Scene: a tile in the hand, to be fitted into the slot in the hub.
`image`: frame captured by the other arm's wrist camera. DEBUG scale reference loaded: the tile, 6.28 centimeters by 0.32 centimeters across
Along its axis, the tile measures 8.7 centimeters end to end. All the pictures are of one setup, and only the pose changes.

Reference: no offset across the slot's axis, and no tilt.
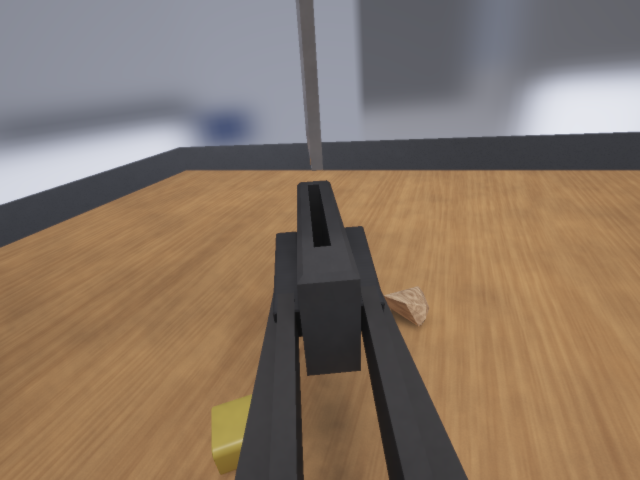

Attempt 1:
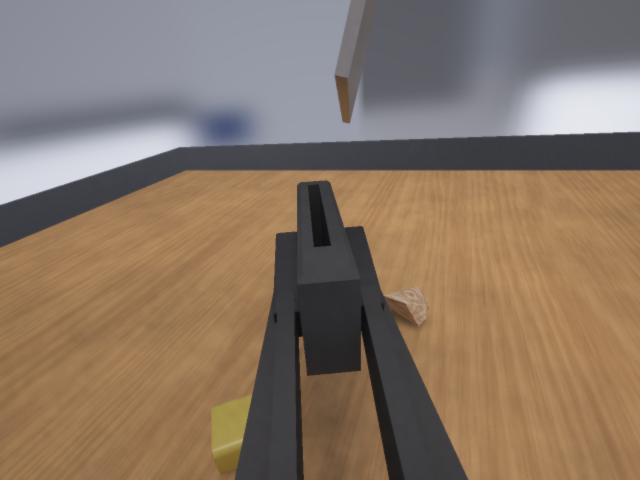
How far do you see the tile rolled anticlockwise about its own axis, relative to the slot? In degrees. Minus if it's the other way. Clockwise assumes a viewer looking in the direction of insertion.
-11
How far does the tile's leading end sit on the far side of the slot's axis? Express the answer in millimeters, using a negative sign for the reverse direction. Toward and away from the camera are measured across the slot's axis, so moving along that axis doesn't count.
-8.7
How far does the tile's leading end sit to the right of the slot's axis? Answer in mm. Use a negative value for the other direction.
+11.6
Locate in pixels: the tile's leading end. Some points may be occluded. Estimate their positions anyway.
[344, 106]
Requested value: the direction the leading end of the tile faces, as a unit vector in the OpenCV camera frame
[-0.22, 0.95, 0.21]

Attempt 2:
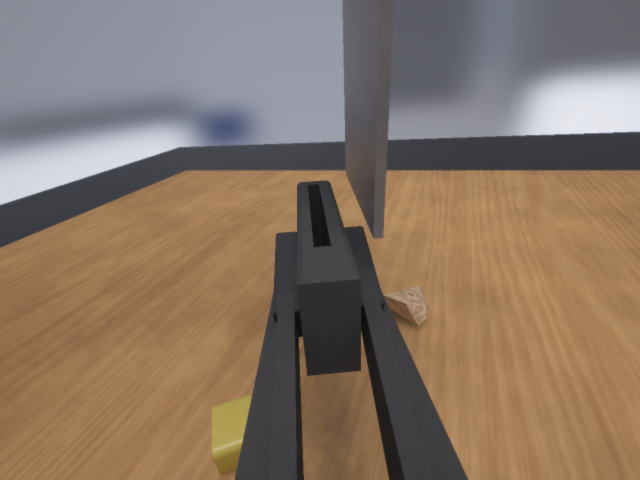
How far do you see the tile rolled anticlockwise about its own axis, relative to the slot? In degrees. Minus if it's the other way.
0
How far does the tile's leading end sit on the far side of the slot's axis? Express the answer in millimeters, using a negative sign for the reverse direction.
+2.6
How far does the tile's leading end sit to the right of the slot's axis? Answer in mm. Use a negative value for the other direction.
+17.7
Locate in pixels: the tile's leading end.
[360, 199]
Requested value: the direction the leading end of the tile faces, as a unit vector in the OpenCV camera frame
[0.06, 0.86, 0.51]

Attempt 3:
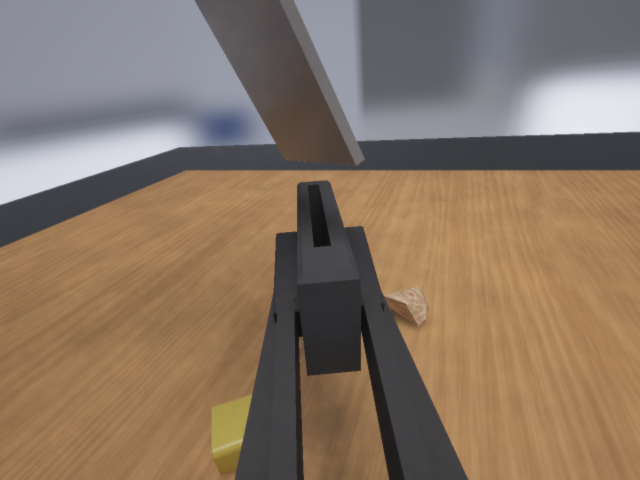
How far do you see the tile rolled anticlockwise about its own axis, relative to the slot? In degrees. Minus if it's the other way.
+23
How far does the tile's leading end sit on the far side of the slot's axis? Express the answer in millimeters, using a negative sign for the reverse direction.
-2.4
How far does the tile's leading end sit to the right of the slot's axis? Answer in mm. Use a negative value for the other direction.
+0.9
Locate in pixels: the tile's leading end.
[315, 159]
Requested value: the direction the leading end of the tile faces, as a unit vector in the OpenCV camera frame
[0.46, 0.78, 0.43]

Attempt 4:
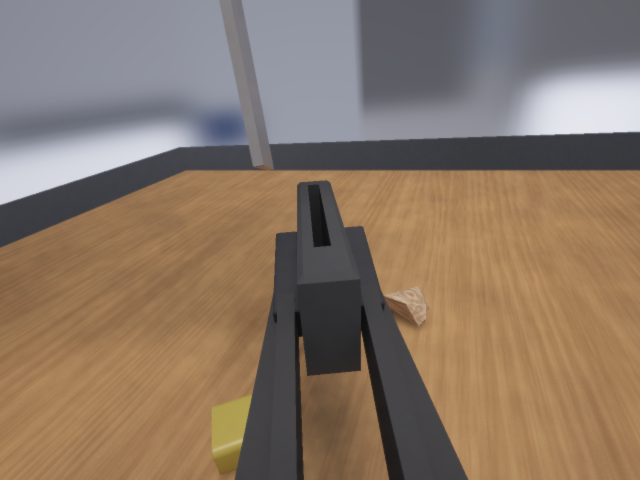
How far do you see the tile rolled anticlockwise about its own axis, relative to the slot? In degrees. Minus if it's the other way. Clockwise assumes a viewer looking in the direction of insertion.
+3
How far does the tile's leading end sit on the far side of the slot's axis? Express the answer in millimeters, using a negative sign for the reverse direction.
+10.6
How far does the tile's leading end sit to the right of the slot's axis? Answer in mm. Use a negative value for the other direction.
-18.6
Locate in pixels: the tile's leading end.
[266, 168]
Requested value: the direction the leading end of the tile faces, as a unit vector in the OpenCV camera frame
[0.16, 0.96, 0.21]

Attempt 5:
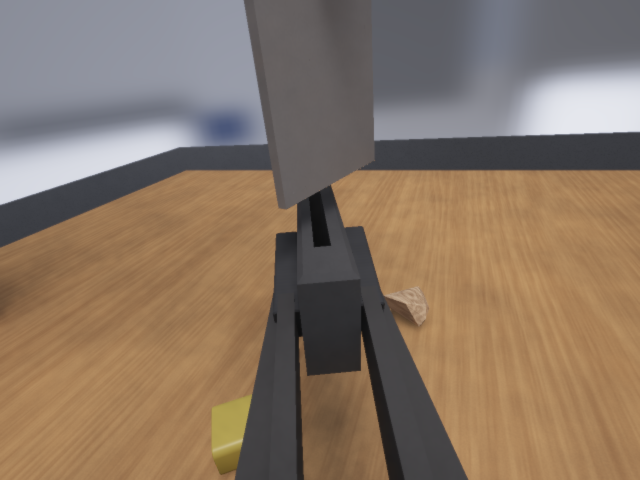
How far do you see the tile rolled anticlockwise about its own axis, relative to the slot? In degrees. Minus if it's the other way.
-38
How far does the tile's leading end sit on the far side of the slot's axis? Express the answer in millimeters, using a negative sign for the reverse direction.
+0.3
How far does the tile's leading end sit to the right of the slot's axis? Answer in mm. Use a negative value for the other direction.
+7.7
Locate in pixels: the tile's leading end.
[334, 180]
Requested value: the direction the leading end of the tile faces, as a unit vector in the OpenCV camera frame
[0.10, 0.89, 0.45]

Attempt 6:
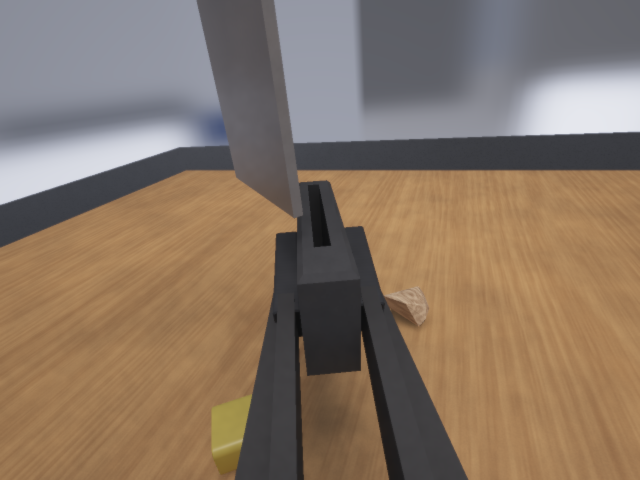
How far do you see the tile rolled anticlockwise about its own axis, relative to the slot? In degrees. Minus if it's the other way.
+26
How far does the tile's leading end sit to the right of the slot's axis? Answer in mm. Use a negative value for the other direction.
-20.3
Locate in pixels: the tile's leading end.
[263, 193]
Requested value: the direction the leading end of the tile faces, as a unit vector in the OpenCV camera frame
[0.10, 0.89, 0.45]

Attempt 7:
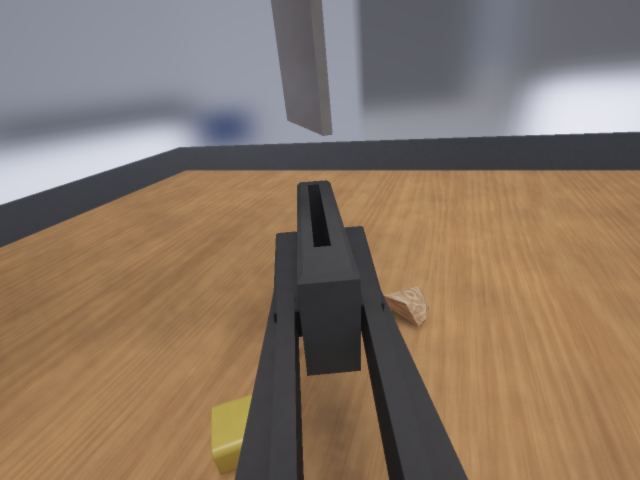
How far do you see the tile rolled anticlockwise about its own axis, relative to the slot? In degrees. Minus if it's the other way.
+12
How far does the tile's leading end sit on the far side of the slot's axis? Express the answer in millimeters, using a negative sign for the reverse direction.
+12.2
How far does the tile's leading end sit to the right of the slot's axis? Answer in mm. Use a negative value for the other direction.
-2.2
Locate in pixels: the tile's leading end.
[305, 126]
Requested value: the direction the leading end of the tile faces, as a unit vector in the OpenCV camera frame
[0.10, 0.89, 0.44]
